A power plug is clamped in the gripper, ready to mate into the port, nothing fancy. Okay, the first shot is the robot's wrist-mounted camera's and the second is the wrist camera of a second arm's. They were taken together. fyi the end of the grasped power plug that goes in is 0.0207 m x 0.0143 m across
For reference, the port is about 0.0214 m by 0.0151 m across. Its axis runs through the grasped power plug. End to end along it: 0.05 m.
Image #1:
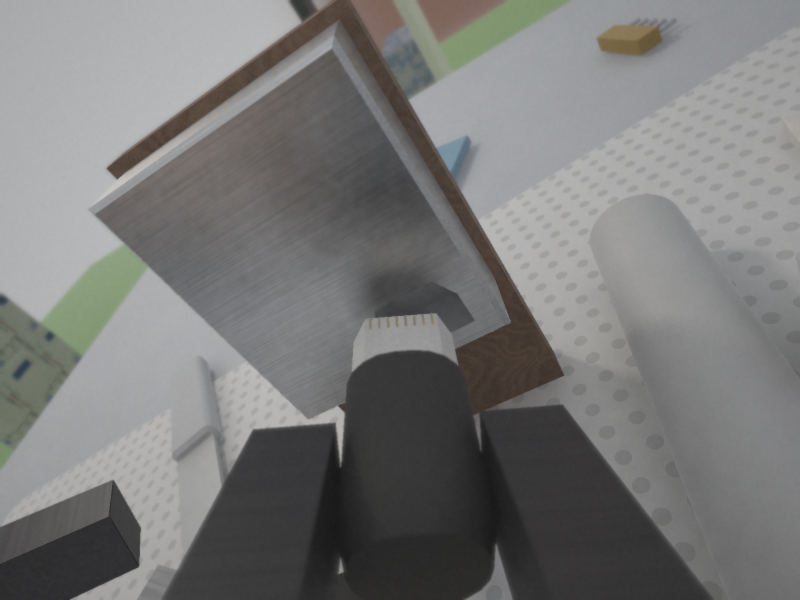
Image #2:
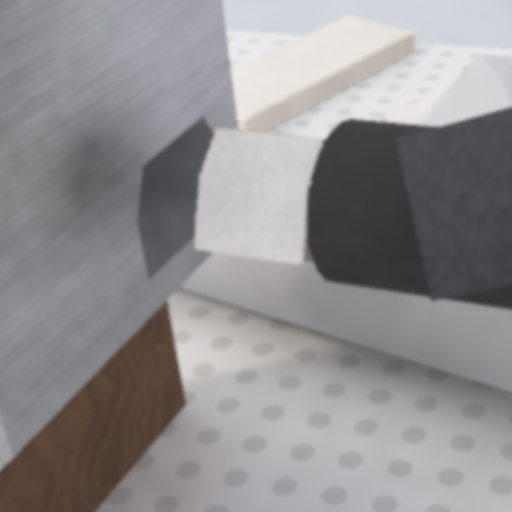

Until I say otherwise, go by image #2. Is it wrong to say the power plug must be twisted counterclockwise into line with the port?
No
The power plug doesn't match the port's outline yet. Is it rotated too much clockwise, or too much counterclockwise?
It's rotated too much clockwise.
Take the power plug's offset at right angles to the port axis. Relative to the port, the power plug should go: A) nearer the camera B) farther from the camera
B
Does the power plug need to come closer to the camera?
No.
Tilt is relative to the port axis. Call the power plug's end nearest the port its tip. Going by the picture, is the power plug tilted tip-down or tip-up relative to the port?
tip-down
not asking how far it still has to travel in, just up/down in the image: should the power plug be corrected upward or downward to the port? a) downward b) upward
a
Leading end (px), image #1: (403, 343)
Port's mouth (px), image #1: (419, 319)
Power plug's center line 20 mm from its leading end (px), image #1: (407, 410)
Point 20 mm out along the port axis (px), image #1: (427, 379)
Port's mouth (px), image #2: (182, 191)
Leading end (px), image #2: (239, 187)
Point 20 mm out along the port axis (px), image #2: (318, 214)
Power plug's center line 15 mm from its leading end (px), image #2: (348, 201)
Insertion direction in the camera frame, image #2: [-0.92, -0.18, 0.35]
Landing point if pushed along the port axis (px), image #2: (167, 175)
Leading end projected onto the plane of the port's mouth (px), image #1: (400, 313)
